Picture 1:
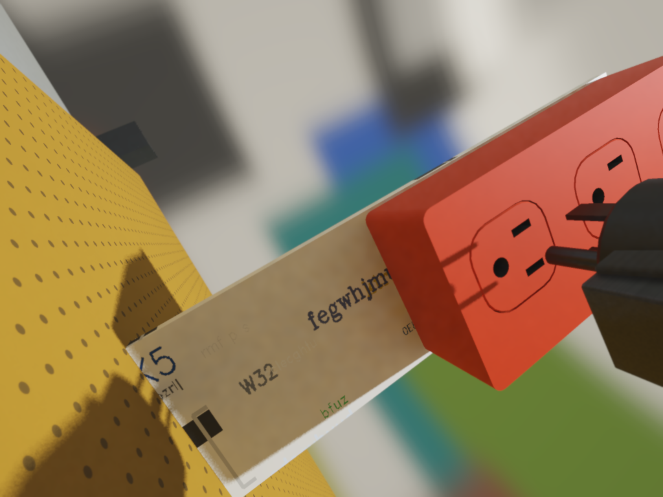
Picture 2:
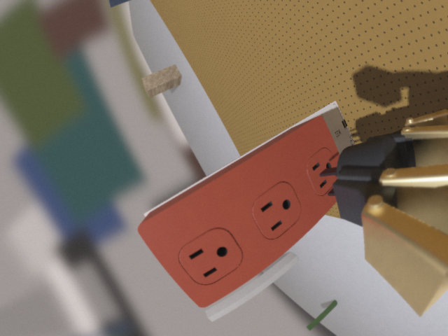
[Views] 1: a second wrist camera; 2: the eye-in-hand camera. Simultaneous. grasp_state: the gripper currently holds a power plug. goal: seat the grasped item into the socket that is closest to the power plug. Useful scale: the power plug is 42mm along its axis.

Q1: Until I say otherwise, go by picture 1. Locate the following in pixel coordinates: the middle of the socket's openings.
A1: (515, 256)
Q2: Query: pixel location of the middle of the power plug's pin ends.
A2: (565, 243)
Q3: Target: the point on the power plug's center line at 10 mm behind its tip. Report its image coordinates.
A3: (608, 247)
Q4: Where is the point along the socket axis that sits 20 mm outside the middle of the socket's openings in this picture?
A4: (591, 265)
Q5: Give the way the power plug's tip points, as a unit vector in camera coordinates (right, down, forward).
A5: [-0.37, -0.12, 0.92]
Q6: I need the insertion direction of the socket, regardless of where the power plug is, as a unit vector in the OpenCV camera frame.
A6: [-0.34, -0.07, 0.94]
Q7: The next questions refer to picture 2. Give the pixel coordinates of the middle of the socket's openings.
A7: (324, 171)
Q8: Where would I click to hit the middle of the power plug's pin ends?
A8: (330, 177)
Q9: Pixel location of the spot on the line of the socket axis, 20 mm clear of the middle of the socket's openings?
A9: (348, 168)
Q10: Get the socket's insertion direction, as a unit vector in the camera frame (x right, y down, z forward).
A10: [-0.26, 0.08, 0.96]
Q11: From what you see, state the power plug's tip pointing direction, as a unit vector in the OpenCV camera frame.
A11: [-0.24, 0.12, 0.96]
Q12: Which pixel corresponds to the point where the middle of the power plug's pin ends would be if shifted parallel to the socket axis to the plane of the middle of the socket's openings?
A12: (319, 178)
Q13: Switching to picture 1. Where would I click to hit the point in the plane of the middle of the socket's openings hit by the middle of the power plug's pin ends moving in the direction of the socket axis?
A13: (530, 241)
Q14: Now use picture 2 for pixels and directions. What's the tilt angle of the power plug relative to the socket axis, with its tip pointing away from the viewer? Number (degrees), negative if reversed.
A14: 1
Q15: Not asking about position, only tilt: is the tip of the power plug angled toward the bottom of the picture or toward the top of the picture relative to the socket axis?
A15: down
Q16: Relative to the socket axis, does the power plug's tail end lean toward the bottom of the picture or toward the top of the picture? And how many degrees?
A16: up, 2 degrees
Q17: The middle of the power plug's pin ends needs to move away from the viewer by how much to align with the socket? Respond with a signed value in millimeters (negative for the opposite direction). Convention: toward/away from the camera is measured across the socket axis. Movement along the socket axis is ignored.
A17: 5
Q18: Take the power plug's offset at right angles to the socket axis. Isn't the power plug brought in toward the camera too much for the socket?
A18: Yes
